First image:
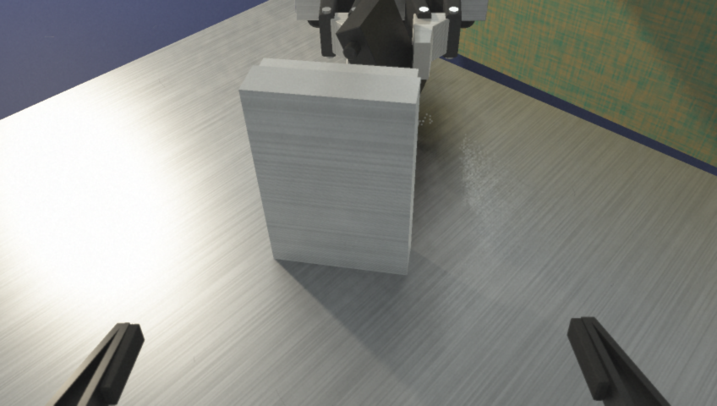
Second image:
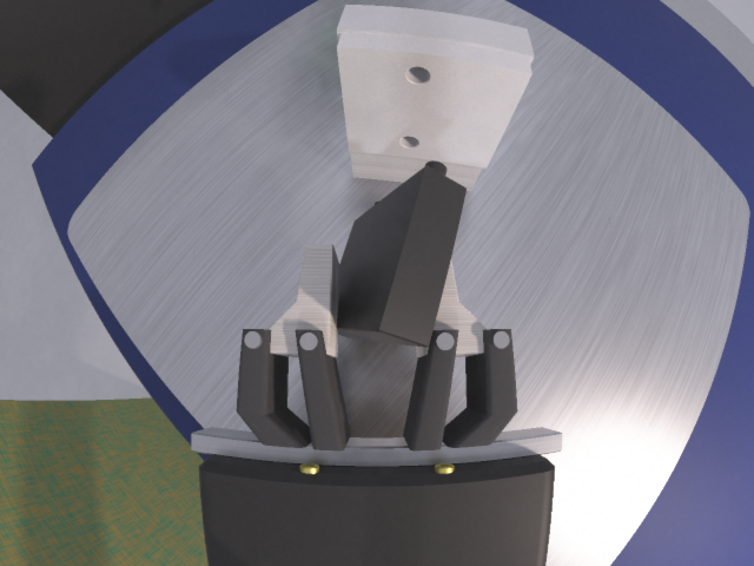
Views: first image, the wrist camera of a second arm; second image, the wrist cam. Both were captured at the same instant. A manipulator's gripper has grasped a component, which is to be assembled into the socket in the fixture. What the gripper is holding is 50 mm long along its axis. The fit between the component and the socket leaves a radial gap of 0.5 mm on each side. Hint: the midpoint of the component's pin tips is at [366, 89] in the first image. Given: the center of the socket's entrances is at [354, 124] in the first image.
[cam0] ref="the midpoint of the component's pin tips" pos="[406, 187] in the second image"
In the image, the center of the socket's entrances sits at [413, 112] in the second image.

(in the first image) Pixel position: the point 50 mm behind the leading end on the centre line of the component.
[397, 38]

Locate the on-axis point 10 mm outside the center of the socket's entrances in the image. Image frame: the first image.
[358, 110]

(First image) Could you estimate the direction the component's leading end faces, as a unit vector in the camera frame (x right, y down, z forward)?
[-0.34, 0.66, -0.67]

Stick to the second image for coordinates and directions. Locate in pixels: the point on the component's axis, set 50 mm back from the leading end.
[361, 336]

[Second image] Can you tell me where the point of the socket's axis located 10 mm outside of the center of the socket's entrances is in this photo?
[411, 133]

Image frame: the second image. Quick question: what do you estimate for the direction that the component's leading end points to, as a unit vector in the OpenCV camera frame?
[0.28, -0.93, 0.23]

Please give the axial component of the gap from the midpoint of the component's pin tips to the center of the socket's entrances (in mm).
31 mm

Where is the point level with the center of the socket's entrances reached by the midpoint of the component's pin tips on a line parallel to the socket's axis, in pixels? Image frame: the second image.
[412, 118]

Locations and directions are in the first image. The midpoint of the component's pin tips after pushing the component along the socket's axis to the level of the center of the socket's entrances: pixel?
[354, 130]

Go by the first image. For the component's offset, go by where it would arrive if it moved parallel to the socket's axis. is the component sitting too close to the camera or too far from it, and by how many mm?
too far from the camera, 3 mm

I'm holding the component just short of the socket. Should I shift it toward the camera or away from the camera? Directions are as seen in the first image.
I should shift it toward the camera.

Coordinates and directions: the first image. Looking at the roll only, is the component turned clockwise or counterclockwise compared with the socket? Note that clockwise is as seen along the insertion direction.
Clockwise

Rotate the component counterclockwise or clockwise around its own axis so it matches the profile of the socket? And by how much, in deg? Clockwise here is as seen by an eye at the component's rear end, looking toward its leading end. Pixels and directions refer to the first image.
Counterclockwise, 24.2°

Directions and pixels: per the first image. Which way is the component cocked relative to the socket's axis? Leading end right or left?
Left

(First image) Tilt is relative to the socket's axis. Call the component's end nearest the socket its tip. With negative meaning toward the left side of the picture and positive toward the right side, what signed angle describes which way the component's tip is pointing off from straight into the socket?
-9.3°

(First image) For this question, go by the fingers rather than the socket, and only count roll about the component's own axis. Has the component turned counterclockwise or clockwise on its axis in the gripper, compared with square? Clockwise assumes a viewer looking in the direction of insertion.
Clockwise

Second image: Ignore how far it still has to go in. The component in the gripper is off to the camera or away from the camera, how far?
Away from the camera, 3 mm.
